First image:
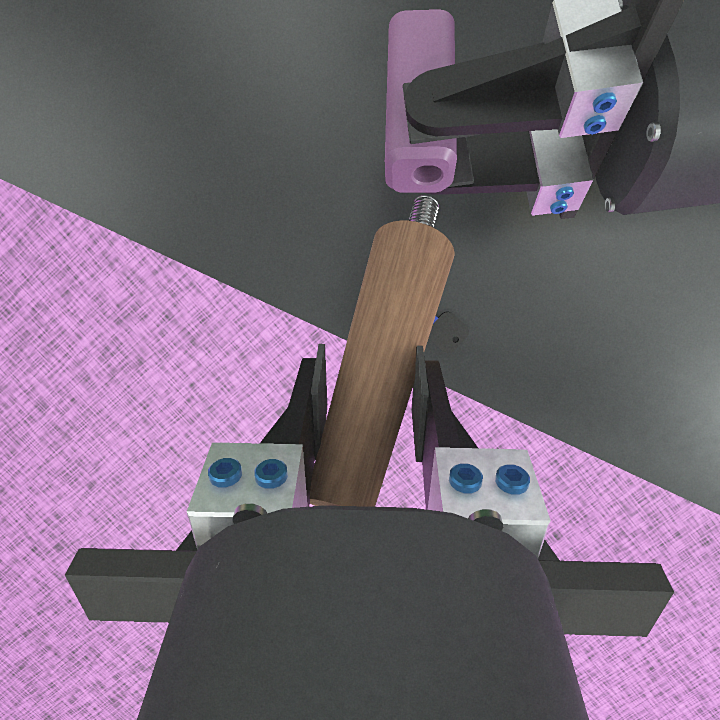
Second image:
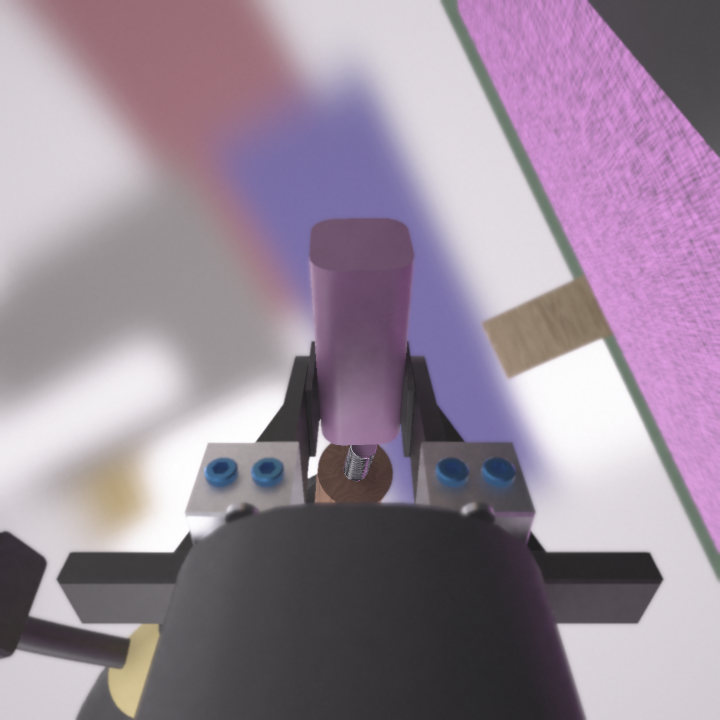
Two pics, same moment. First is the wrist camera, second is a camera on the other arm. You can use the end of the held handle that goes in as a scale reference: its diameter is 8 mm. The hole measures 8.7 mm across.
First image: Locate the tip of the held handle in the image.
(426, 203)

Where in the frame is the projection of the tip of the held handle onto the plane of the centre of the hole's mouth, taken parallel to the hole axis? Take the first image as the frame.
(426, 178)

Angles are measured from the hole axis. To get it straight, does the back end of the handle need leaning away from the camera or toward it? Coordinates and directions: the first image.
Away from the camera

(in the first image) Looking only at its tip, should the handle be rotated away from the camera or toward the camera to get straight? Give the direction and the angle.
Toward the camera, 8°

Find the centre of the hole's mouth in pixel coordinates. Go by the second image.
(358, 425)

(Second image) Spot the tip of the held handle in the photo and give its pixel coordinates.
(363, 446)

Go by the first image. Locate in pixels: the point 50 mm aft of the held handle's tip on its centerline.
(386, 343)

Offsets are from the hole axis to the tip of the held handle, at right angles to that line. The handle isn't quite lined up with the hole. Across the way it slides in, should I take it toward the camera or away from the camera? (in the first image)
toward

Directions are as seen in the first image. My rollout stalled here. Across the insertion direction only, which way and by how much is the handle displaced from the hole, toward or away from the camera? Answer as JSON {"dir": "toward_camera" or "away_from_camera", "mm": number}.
{"dir": "away_from_camera", "mm": 1.4}

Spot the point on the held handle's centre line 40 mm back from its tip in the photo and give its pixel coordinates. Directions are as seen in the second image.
(346, 496)

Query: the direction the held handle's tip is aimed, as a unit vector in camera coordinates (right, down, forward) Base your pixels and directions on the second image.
[0.14, -0.57, -0.81]

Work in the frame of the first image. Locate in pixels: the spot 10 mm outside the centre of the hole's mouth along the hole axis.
(427, 203)

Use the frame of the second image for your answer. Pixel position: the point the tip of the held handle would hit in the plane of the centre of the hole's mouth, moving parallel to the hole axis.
(363, 425)

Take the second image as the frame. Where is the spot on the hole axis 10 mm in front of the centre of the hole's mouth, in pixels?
(358, 448)

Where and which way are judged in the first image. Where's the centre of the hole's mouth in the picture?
(427, 175)

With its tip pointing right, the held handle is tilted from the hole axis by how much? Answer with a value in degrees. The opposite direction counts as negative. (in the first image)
13

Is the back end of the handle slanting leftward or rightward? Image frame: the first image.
It slants leftward.

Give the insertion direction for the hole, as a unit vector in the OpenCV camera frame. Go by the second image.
[0.00, -0.74, -0.67]

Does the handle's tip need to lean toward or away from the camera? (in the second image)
It needs to lean away from the camera.

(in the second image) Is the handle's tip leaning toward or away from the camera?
It's leaning toward the camera.
